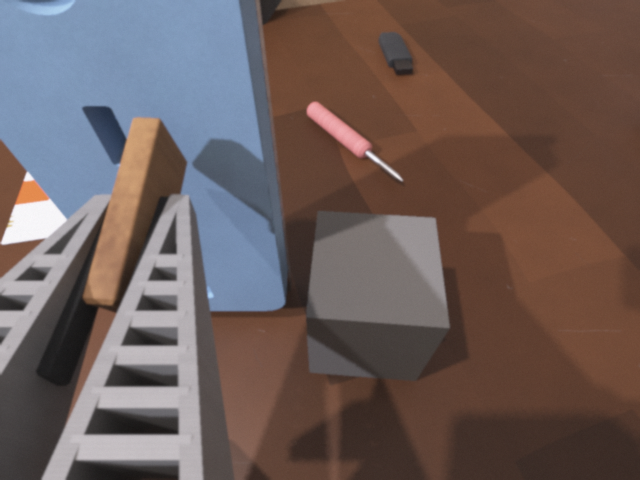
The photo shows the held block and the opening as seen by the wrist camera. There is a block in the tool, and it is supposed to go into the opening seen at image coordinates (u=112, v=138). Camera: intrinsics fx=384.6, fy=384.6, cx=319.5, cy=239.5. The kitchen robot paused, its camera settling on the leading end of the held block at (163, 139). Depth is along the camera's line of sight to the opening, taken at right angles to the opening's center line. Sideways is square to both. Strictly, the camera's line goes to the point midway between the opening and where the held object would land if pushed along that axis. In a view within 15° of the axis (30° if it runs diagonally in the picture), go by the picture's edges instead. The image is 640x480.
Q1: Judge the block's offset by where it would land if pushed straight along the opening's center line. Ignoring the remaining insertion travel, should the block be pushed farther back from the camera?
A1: Yes.
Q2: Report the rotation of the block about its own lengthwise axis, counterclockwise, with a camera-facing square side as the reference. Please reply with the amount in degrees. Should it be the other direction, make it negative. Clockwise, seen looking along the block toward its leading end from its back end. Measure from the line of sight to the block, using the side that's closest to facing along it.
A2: 28
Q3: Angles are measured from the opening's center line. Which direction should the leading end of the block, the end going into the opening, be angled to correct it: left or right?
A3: right
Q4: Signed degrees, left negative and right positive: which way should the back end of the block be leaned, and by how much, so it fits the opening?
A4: -7°
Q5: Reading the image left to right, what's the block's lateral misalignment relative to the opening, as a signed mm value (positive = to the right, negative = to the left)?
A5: +9 mm
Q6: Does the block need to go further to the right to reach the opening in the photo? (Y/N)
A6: N
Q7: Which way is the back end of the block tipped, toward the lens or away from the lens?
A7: Away from the lens
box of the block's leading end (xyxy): [137, 116, 184, 158]
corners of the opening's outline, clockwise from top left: (80, 106), (110, 106), (139, 165), (113, 165)
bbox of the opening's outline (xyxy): [80, 106, 139, 165]
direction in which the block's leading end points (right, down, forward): [0.07, -0.94, 0.34]
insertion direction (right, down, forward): [0.00, -0.80, 0.60]
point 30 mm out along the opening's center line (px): (56, 248)
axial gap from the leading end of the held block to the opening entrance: 5 mm
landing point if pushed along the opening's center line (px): (168, 125)
